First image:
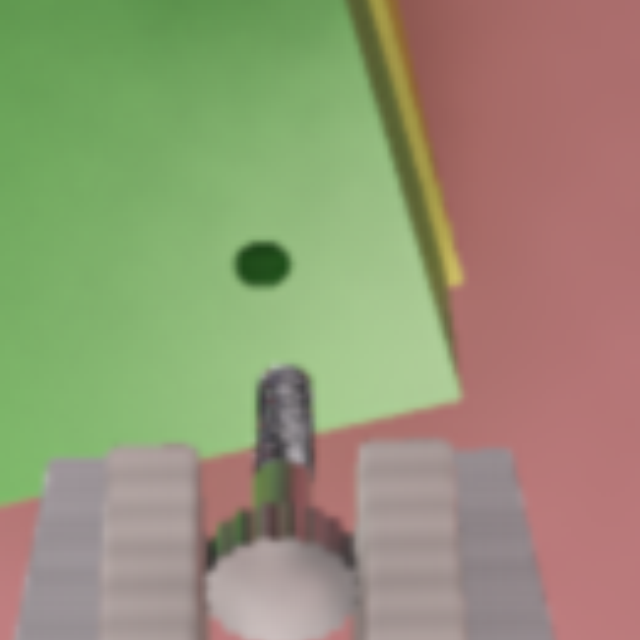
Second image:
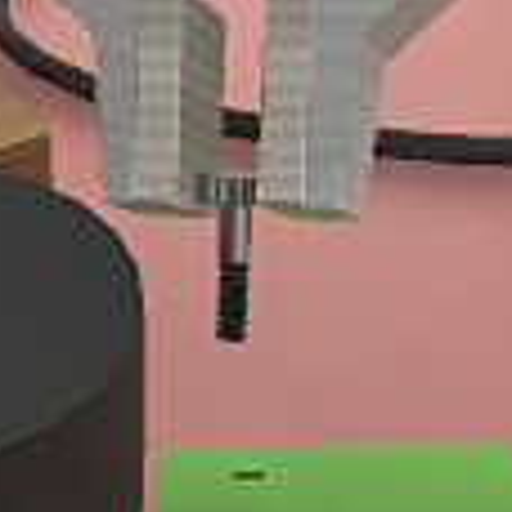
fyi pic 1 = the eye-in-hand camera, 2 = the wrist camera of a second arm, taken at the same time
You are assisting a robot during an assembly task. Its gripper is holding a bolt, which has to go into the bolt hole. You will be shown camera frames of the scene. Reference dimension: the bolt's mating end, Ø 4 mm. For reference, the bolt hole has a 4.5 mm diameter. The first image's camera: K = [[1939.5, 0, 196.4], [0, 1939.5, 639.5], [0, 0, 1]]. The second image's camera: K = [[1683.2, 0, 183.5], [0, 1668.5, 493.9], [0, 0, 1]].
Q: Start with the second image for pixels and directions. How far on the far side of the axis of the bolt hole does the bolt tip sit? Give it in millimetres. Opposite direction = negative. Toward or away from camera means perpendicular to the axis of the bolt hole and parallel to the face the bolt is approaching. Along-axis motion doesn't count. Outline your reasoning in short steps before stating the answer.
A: The second image: tip at (231, 340), bolt hole at (248, 475)
The first image: tip at (285, 384), bolt hole at (262, 265)
Let g be the gap along the axis, d the offset away from the second image's camera, and s the offset to the right in the second image
s ≈ -2.2 mm
In the second image it looks 16.5 mm out along the axis: 0.97 g + 0.24 d = 16.5
In the first image it looks 8.0 mm out along the axis: 0.59 g + 0.78 d + 0.19 s = 8.0
Solving: g = 17.6 mm, d = -2.6 mm
So: -2.6
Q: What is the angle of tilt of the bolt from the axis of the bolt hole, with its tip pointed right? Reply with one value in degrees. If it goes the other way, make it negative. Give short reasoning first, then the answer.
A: Tip at (231, 340)
10 mm back along its center line: (233, 257)
If it were straight, that would be at (231, 257)
The difference has a component of 2.0 px right
At about 8.39 px/mm, that's 2.0 / 8.39 = 0.2 mm
Its back end leans asin(0.2 / 10) = 1° that way, so its tip points left
So: -1
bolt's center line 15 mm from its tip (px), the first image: (282, 539)
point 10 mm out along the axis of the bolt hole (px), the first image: (263, 349)
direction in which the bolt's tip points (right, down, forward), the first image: [0.04, -0.73, 0.68]
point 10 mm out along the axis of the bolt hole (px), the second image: (248, 397)
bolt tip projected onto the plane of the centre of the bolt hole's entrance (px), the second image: (230, 480)
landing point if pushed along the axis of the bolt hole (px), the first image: (282, 231)
